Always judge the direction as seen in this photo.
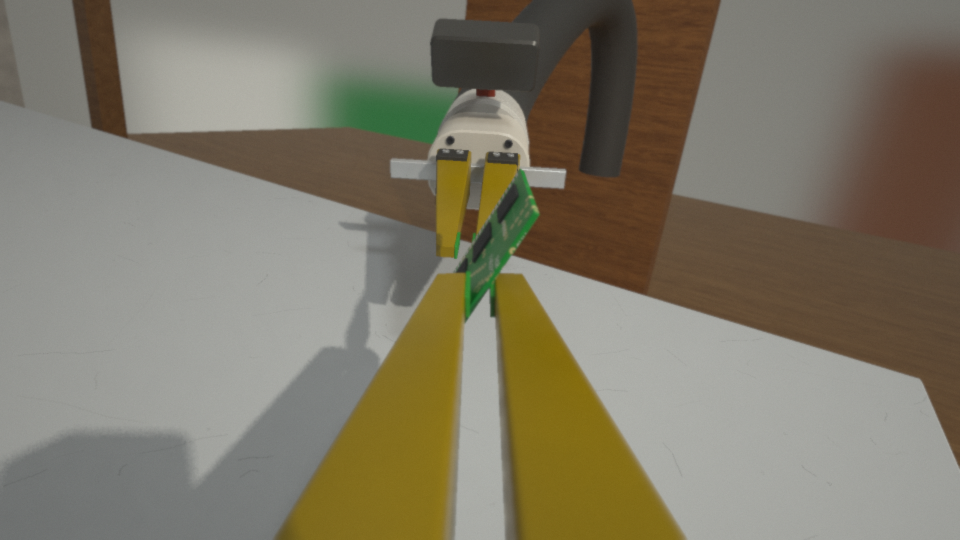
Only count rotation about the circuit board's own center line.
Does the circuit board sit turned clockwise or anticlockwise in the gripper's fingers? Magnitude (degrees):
Clockwise, 31°

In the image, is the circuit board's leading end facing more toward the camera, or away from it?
Away
